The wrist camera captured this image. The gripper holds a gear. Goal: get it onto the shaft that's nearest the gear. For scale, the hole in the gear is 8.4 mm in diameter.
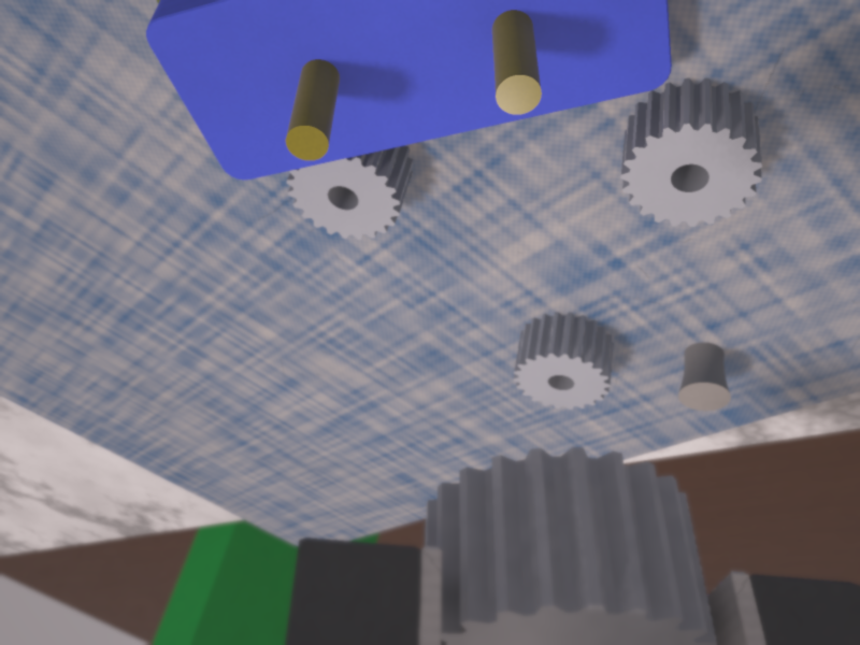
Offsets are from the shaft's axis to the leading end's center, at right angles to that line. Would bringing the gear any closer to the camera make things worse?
No
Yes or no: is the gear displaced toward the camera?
No
